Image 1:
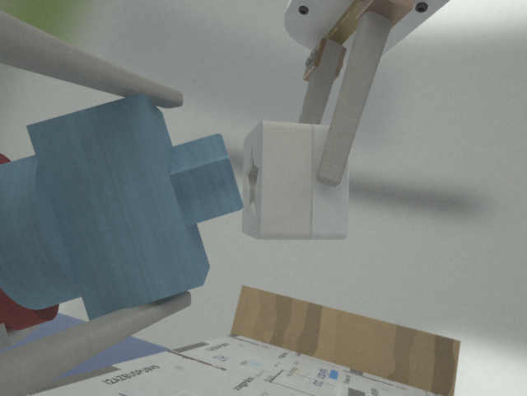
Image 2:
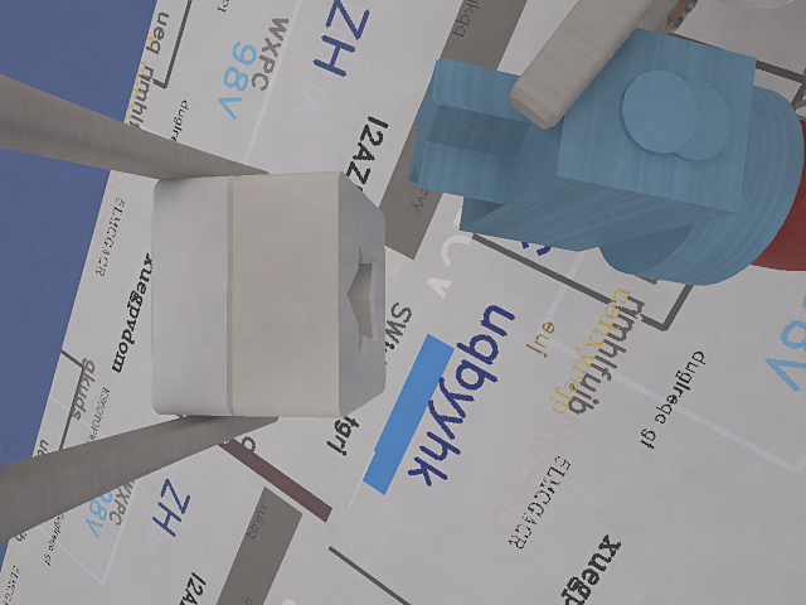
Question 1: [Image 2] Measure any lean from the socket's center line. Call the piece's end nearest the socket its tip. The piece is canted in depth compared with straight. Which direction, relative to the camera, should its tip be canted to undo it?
Away from the camera
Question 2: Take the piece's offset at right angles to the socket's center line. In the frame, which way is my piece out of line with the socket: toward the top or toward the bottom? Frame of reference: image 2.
top
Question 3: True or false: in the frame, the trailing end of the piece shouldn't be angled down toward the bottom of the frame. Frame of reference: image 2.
True
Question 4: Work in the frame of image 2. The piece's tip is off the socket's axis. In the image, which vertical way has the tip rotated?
Up
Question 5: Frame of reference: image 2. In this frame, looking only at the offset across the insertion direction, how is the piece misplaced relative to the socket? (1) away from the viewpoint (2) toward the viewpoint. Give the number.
1
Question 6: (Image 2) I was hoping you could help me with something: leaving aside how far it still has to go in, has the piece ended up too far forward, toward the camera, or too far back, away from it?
back
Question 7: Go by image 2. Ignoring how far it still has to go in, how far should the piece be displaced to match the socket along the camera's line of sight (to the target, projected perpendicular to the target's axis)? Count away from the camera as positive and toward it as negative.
-6 mm
